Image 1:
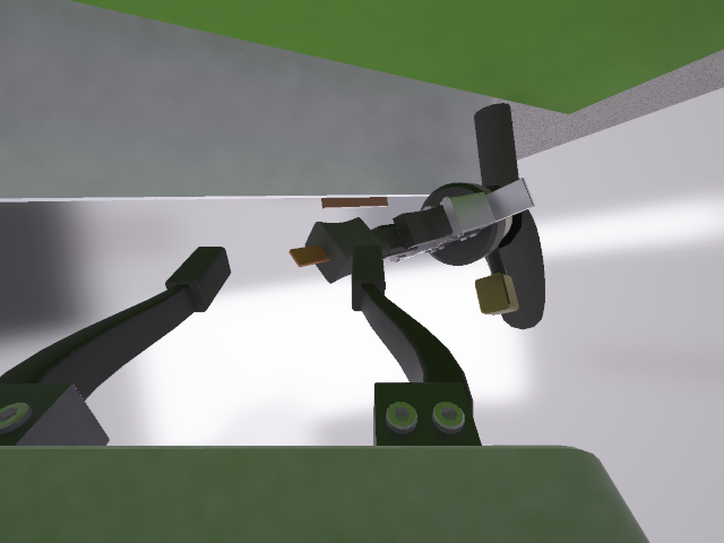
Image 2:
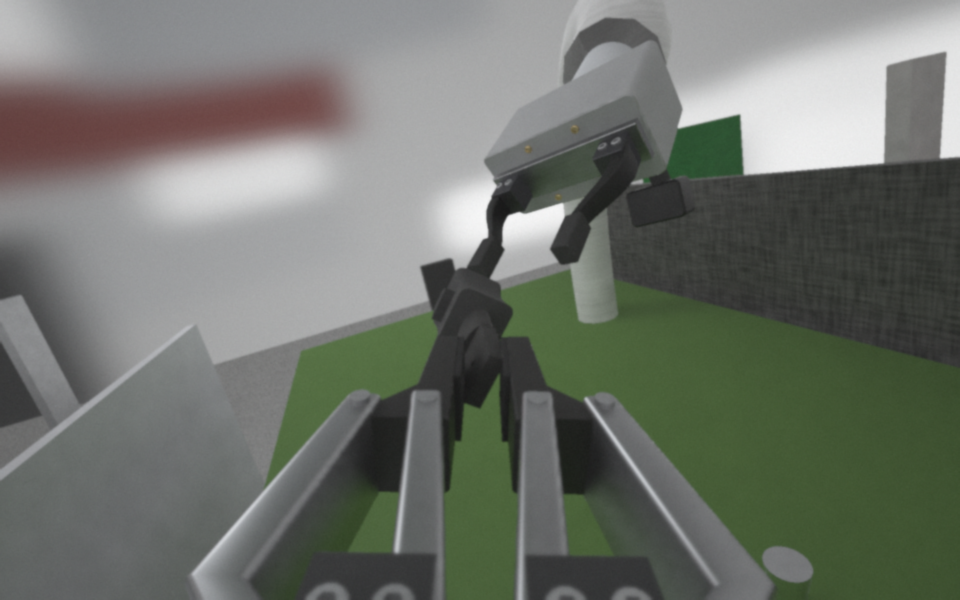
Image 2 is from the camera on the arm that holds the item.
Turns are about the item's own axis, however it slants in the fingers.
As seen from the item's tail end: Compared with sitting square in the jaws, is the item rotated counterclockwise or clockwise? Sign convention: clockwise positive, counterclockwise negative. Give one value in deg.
25
